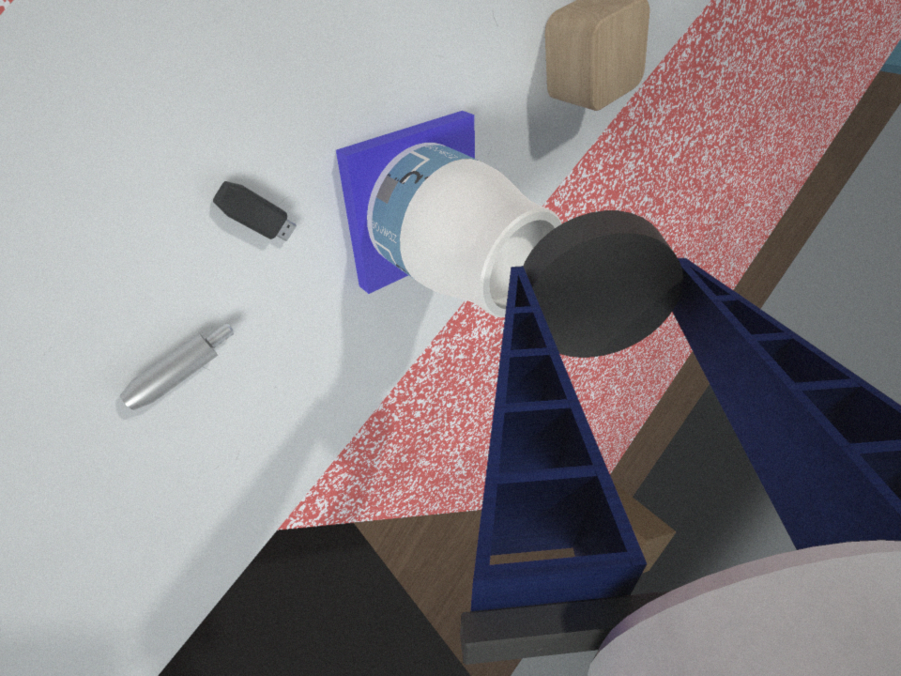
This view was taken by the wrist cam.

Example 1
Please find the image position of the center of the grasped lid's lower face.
(592, 276)
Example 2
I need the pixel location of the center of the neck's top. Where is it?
(525, 266)
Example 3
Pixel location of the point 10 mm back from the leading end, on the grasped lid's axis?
(600, 294)
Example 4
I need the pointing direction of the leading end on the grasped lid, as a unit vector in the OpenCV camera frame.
[-0.10, -0.67, 0.73]
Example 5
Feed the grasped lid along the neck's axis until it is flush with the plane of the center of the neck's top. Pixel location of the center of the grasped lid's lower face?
(526, 242)
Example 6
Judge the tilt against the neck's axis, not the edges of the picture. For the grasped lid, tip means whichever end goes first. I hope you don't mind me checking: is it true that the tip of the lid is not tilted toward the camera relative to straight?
Yes
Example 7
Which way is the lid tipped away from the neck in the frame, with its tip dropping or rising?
rising
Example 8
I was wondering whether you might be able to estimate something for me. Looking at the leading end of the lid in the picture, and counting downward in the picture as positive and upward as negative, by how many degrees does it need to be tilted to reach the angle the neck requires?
+23°
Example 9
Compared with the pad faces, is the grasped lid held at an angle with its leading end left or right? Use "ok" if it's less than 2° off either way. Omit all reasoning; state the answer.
ok
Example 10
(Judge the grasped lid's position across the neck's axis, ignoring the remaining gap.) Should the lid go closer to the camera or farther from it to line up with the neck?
Farther
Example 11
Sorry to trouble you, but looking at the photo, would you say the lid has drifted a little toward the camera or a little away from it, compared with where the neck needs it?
toward
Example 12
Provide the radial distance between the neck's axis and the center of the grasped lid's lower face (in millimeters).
10.8
